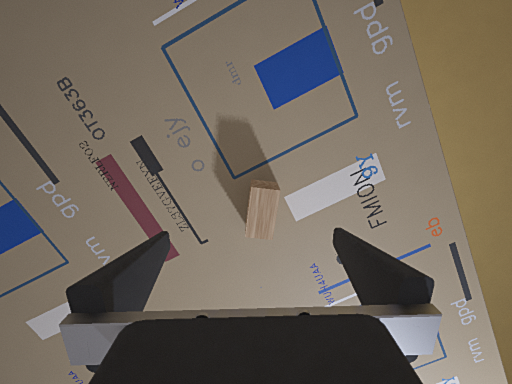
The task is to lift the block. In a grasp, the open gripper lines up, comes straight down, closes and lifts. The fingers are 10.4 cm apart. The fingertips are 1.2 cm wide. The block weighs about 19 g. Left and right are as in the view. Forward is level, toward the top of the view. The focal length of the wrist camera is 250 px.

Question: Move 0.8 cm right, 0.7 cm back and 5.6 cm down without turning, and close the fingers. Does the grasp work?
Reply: No

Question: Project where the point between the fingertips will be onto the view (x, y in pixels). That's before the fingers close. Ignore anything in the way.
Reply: (260, 214)

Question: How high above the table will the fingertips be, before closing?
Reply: 2.9 cm

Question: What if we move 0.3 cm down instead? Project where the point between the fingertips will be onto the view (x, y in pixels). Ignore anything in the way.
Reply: (251, 236)

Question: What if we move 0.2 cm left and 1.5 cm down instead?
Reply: (249, 227)
